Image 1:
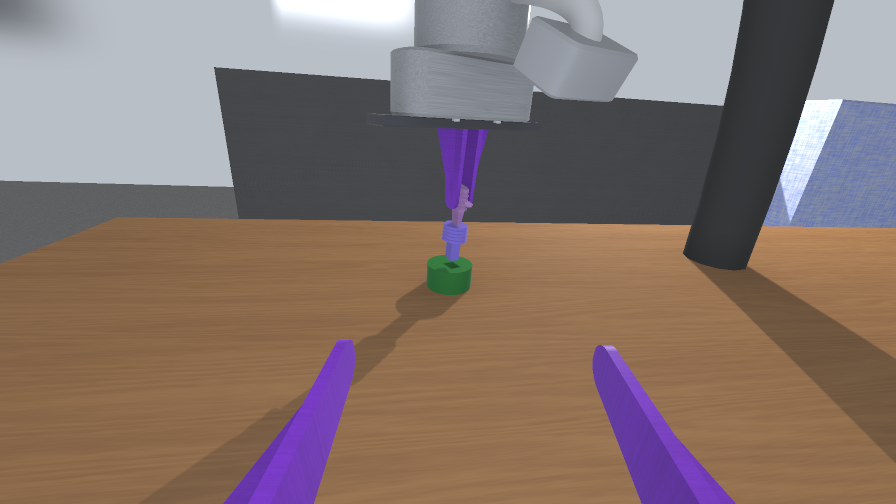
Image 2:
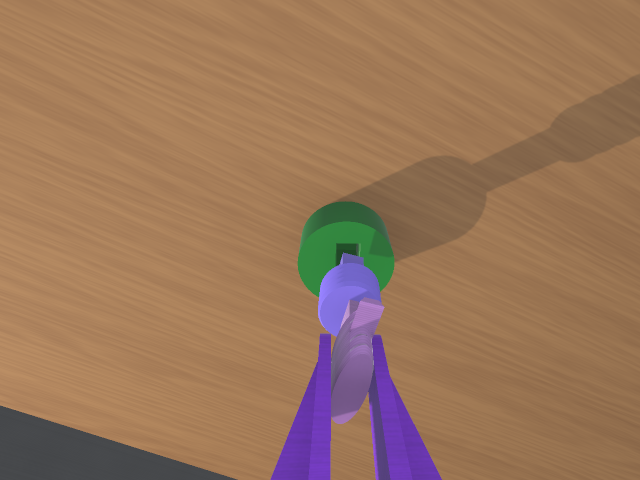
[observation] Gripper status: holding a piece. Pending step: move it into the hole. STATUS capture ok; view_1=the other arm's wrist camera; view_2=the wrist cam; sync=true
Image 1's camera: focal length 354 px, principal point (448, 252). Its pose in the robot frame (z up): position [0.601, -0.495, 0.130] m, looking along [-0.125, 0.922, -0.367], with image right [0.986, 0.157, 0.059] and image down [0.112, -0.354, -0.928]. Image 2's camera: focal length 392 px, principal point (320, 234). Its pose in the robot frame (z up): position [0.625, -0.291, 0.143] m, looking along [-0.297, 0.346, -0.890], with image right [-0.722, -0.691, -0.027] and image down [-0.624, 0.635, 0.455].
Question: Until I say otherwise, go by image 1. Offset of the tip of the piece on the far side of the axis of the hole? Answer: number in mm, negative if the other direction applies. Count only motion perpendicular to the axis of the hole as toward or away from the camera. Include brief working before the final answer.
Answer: Image 1: leading end at (451, 257), hole at (451, 265)
Image 2: leading end at (349, 266), hole at (347, 257)
Let g be the gap along the axis, d the offset away from image 1's camera, and s the offset to the right in image 1
s ≈ -0.4 mm
In image 1 it looks 5.5 mm out along the axis: 0.92 g + 0.4 d = 5.5
In image 2 it looks 0.3 mm across the axis (right is positive): -0.67 d - 0.75 s = 0.3
Solving: g = 6.0 mm, d = 0.0 mm
=> 0.0

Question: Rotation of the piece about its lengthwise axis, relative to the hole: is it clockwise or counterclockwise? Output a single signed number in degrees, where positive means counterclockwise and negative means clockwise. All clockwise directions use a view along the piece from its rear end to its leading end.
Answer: -14

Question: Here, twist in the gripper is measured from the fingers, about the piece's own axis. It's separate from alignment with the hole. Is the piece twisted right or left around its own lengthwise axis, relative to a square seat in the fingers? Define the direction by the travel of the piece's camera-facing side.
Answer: Left

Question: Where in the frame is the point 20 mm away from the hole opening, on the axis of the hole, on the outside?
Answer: (453, 241)

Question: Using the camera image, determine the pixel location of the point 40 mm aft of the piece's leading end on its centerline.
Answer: (458, 208)

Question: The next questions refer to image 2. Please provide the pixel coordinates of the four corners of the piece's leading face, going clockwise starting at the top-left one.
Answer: (343, 252), (362, 257), (354, 280), (336, 276)

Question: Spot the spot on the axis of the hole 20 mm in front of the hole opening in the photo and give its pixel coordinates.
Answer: (349, 289)

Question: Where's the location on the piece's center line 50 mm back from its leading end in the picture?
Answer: (350, 369)

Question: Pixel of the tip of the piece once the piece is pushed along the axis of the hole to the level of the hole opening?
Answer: (348, 258)

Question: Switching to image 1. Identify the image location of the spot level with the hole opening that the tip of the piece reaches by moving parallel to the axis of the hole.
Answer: (451, 265)
